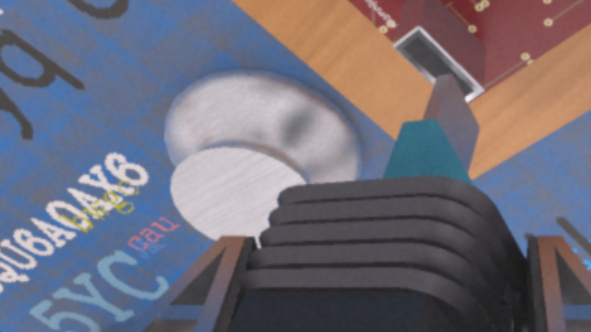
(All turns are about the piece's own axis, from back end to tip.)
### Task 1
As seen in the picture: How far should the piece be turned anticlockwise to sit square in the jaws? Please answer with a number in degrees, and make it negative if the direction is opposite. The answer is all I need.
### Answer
-22
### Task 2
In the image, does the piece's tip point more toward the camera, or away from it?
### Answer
Away
